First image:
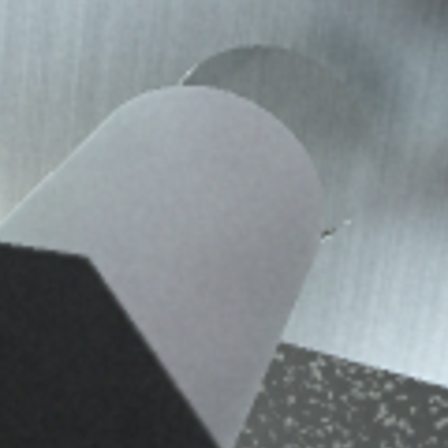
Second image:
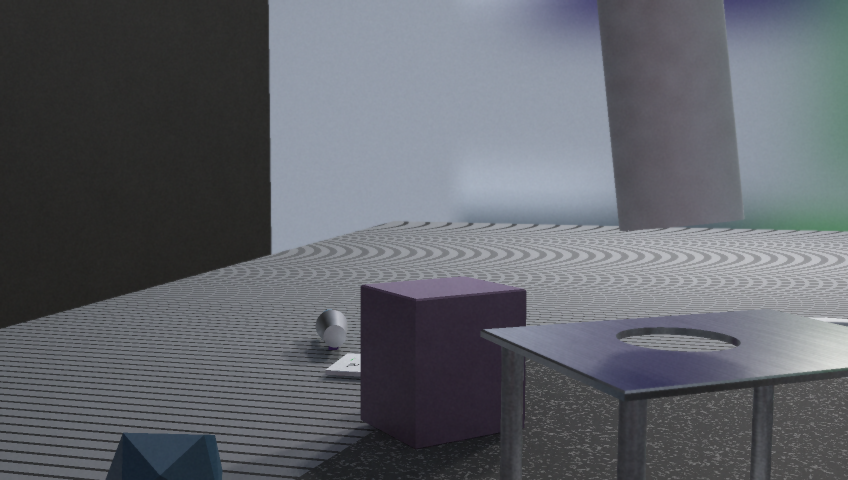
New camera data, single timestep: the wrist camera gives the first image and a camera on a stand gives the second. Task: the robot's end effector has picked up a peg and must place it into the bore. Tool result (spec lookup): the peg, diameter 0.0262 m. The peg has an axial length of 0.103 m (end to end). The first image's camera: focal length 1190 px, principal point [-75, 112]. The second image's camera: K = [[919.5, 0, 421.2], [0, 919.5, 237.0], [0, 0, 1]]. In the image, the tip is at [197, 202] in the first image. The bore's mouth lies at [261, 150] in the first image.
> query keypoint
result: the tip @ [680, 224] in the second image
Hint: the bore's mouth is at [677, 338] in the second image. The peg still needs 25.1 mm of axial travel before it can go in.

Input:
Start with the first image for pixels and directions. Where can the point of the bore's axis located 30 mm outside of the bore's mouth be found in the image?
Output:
[181, 215]
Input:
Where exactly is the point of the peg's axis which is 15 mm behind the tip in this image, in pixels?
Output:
[156, 262]
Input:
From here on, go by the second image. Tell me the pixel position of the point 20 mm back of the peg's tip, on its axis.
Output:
[671, 133]
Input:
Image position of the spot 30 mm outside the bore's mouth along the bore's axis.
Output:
[681, 202]
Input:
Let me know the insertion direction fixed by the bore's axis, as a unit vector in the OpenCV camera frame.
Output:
[0.00, 1.00, 0.09]
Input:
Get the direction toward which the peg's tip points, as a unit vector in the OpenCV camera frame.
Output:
[0.10, 0.99, 0.01]
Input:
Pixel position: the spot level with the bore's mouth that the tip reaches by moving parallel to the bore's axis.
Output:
[677, 338]
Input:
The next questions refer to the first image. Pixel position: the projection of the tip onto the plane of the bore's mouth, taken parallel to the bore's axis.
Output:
[261, 150]
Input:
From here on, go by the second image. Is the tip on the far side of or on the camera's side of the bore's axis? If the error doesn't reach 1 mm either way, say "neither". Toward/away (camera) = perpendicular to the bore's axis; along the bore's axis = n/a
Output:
neither
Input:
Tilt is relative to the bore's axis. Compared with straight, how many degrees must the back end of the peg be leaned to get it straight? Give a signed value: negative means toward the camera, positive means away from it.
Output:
-3.0°
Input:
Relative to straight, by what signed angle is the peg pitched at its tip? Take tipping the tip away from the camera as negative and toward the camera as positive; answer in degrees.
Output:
+3.0°
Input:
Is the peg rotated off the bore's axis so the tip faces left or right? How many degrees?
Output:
7.1° right
